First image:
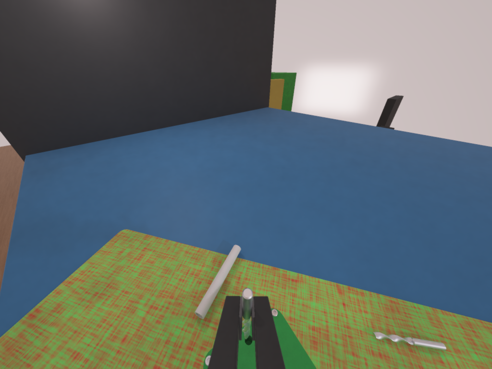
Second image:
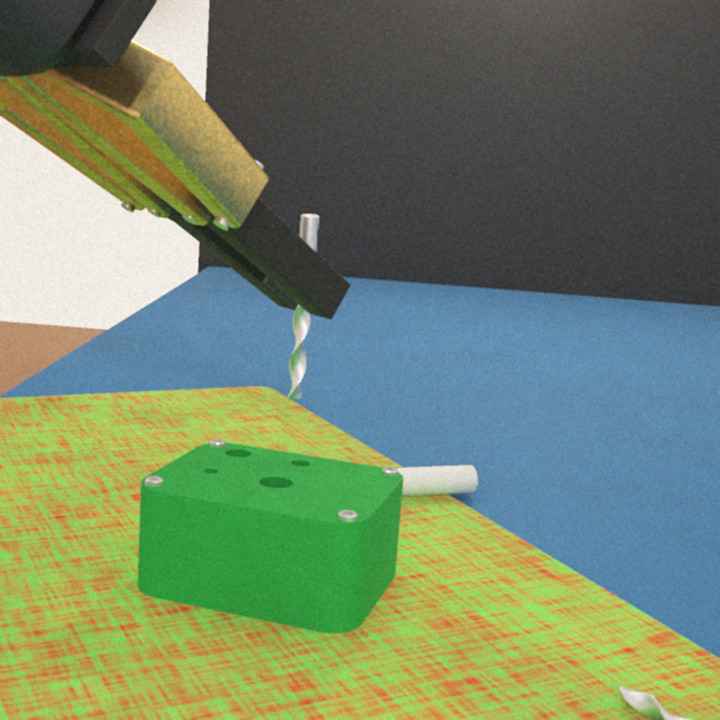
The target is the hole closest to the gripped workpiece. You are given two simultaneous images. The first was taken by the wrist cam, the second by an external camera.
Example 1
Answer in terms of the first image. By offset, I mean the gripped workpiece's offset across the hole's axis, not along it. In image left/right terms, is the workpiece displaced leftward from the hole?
Yes
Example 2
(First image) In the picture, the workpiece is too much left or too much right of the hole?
Too much left
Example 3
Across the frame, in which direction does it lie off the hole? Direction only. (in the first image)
left
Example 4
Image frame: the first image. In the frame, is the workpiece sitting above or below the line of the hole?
Below
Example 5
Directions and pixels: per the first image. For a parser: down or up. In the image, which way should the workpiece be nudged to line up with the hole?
up
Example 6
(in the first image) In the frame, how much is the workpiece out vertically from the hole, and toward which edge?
2.5 mm, toward the bottom edge
